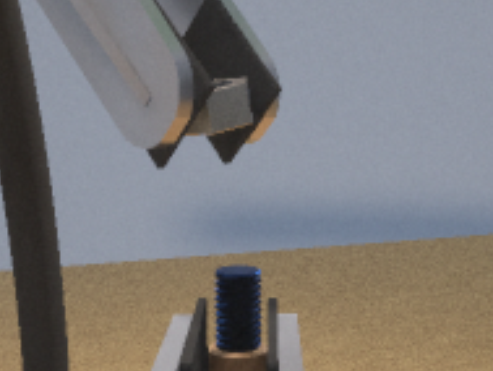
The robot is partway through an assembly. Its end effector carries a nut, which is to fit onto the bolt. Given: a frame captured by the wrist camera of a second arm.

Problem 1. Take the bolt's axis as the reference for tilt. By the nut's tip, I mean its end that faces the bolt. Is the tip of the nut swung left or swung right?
It's swung right.
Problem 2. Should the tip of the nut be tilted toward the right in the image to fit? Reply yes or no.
no
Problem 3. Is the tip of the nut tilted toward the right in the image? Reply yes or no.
yes
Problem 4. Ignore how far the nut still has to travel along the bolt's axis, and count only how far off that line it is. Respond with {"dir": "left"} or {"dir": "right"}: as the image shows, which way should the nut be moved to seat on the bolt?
{"dir": "right"}
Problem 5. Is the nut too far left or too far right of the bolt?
left
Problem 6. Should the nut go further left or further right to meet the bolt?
right
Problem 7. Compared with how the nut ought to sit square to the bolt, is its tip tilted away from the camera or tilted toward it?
Away from the camera
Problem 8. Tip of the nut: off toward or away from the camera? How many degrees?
Away, 10°
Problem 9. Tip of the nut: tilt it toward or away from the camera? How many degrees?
Toward, 10°
